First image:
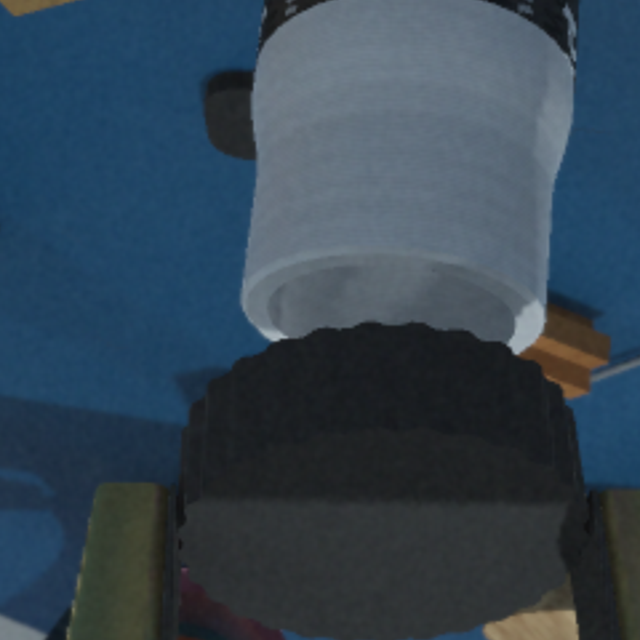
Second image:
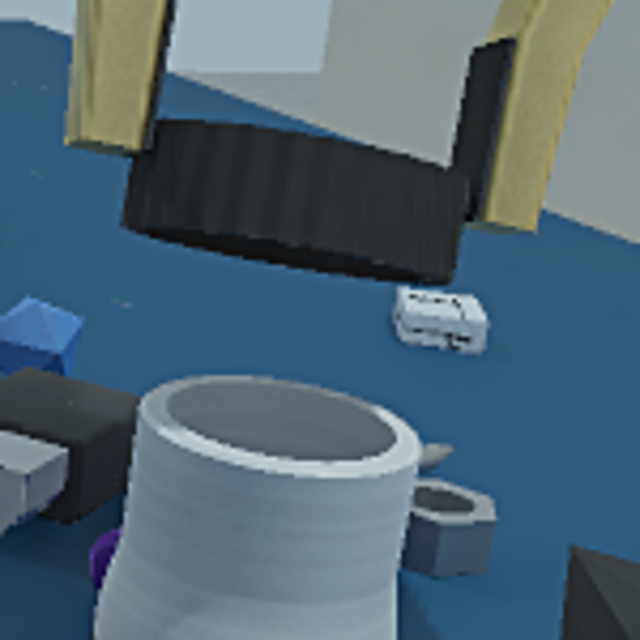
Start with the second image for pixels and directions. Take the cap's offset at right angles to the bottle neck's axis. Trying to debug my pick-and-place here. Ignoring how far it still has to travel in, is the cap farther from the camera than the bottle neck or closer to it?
Farther
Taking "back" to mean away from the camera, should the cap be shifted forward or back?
forward
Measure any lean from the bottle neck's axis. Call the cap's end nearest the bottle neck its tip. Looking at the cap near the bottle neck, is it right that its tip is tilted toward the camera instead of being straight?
Yes
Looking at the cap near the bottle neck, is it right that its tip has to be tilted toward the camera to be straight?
No
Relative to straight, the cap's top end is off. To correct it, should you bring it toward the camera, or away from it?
toward
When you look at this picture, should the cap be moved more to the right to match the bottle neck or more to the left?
right
